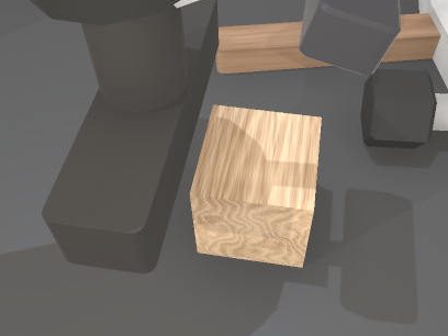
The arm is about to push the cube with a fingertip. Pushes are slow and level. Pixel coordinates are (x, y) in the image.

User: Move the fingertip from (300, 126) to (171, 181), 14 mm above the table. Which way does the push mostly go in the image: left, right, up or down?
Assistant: left

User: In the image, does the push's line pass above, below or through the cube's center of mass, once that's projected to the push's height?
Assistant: Above it

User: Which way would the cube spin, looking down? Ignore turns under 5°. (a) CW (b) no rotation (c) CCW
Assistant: c
